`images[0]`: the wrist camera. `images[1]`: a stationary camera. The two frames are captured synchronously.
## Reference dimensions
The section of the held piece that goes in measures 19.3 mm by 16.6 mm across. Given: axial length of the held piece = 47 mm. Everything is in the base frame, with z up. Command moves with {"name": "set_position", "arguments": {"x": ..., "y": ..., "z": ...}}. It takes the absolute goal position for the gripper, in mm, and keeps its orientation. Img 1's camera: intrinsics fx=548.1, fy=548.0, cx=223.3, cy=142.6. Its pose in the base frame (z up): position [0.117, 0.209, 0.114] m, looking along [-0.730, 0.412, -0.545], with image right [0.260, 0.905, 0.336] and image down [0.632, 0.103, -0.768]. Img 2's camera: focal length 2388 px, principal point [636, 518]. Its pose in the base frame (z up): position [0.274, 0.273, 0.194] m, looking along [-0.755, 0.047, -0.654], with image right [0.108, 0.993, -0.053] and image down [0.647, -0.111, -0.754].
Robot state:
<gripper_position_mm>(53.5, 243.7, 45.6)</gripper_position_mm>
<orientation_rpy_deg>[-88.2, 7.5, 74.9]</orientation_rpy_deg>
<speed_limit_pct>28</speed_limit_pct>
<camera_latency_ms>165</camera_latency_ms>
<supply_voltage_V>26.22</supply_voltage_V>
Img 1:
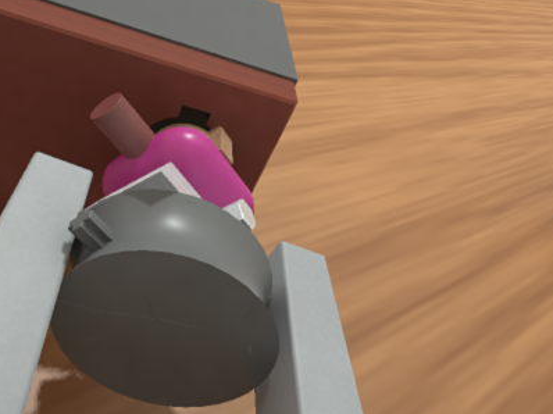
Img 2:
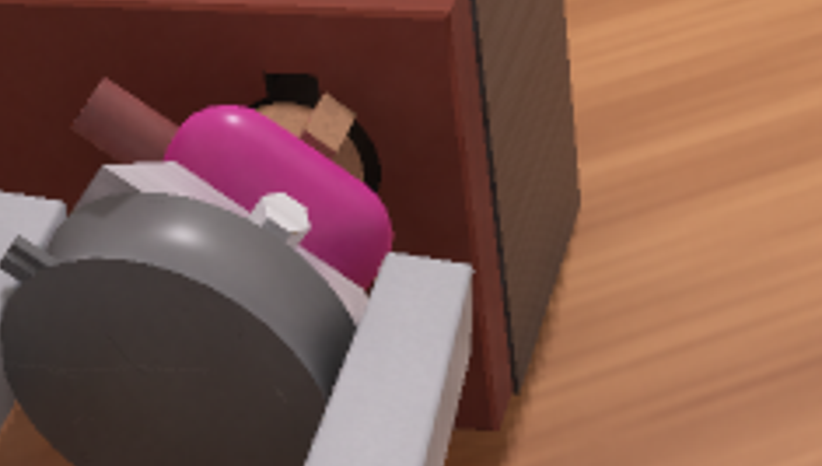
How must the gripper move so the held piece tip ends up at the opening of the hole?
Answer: {"name": "set_position", "arguments": {"x": 50.0, "y": 244.3, "z": 43.4}}
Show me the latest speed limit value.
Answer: 28%
